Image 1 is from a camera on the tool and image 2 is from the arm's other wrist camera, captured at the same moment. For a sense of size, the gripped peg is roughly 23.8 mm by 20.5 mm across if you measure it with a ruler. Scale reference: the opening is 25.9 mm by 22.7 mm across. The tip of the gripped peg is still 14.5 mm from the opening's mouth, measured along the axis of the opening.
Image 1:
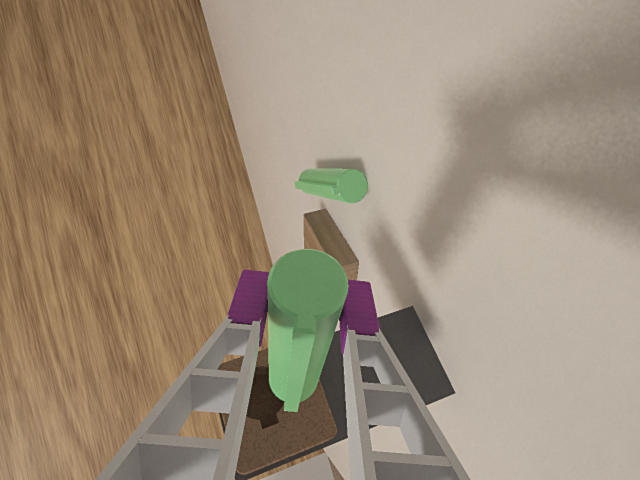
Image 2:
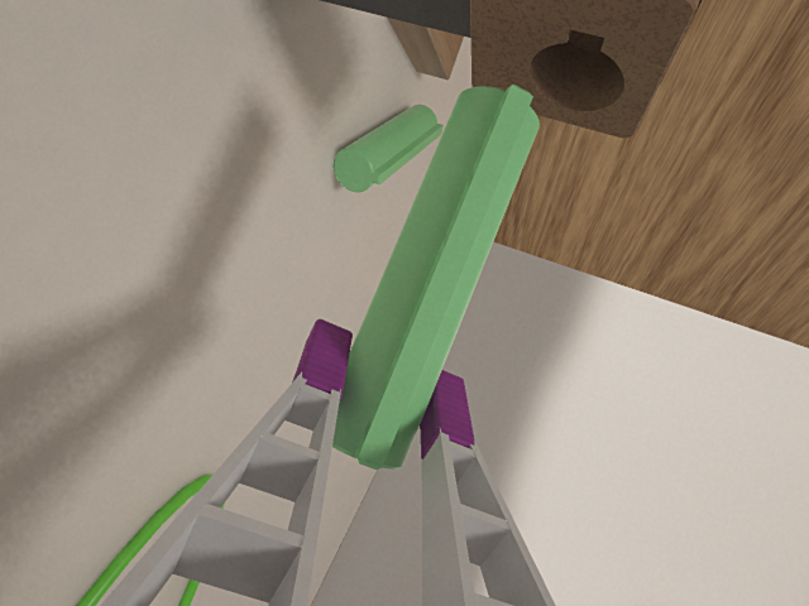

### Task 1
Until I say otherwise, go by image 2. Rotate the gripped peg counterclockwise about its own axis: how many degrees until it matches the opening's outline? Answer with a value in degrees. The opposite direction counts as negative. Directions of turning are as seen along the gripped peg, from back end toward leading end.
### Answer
24.2

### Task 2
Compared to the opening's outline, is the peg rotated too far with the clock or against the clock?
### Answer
with

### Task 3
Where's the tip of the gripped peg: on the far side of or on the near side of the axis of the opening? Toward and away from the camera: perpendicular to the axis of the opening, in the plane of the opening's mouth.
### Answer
far side

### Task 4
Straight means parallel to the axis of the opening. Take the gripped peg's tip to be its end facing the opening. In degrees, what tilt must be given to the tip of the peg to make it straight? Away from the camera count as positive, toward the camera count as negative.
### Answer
+4.7°

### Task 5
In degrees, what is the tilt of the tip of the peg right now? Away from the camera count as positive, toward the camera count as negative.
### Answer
-4.7°

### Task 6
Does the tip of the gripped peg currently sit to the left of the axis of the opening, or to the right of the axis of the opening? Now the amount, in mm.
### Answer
left, 14 mm

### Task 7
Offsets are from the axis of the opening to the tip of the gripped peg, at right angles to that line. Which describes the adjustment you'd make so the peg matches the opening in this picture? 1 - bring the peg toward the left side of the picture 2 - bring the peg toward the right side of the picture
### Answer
2

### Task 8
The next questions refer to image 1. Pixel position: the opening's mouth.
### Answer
(260, 392)

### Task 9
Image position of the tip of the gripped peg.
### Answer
(293, 377)

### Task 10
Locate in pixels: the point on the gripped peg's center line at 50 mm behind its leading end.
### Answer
(300, 333)

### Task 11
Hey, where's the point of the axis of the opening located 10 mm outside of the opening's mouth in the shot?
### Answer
(260, 388)

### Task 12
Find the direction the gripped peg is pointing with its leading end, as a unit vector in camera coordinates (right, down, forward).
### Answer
[-0.10, 0.56, 0.82]

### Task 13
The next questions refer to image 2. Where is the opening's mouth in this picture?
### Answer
(575, 79)

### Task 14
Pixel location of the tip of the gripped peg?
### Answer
(498, 111)

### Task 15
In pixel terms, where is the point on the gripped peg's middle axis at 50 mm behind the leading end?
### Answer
(418, 304)

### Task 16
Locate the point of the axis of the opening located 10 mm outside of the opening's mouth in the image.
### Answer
(561, 114)

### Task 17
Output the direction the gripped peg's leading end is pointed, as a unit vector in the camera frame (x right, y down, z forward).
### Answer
[0.38, -0.92, 0.11]

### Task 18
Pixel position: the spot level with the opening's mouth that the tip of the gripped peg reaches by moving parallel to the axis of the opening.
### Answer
(520, 61)

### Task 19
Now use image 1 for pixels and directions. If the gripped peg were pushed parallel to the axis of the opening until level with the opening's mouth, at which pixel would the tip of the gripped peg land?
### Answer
(291, 384)

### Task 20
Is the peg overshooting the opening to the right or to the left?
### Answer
right

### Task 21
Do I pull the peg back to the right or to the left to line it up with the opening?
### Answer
left
